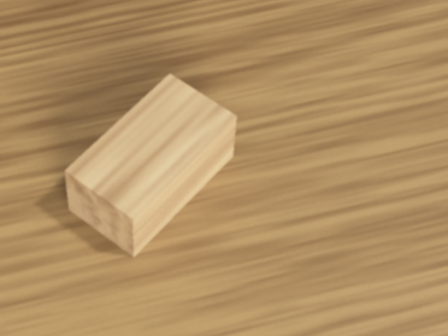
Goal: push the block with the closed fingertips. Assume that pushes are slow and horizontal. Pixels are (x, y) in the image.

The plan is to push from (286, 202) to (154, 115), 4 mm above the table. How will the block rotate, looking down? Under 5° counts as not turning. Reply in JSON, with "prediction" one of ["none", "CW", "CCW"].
{"prediction": "CCW"}
